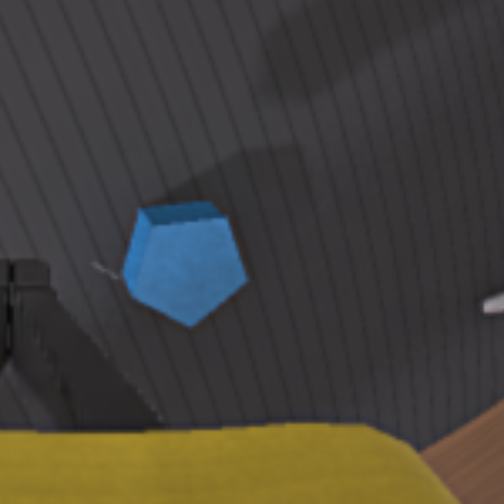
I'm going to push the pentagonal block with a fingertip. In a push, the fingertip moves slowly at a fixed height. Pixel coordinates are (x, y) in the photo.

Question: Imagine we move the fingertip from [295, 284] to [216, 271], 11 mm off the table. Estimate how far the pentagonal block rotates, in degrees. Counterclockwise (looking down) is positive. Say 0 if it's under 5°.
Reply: 0
